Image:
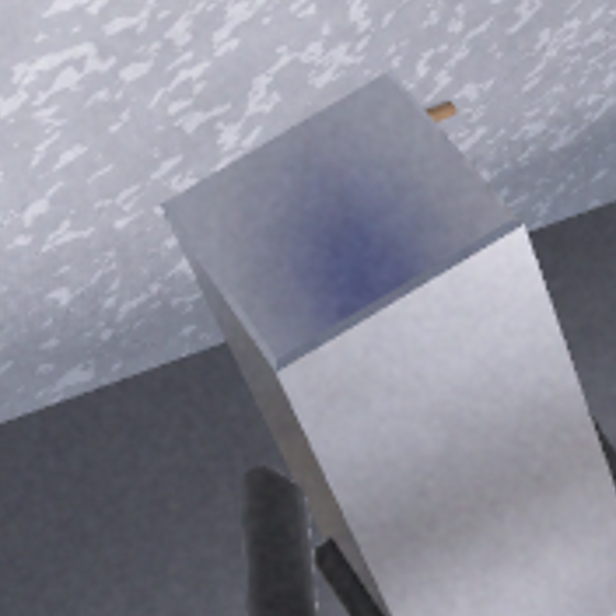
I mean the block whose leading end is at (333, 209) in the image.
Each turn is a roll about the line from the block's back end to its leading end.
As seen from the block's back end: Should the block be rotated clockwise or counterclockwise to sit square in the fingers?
clockwise
